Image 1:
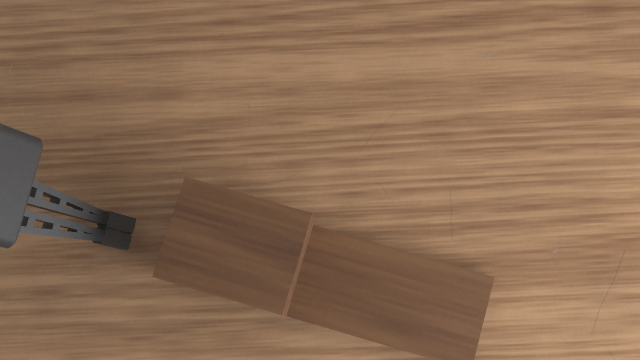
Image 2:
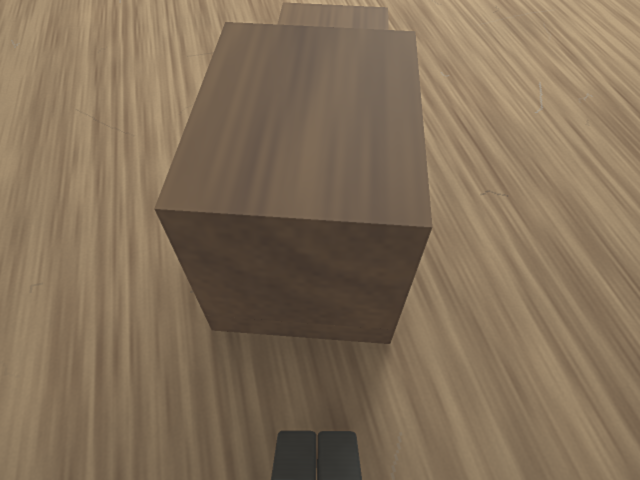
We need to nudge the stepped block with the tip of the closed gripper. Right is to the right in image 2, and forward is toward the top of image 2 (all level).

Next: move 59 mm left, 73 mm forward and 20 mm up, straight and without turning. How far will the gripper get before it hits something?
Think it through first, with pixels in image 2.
Path of the gripper's tip: [316, 454] to [110, 156]
Height above the table: 8 mm to 28 mm
After 37 mm, a finger hits the stepped block at [255, 302].
Answer: About 37 mm

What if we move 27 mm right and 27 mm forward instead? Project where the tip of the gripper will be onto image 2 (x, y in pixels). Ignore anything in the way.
[418, 340]
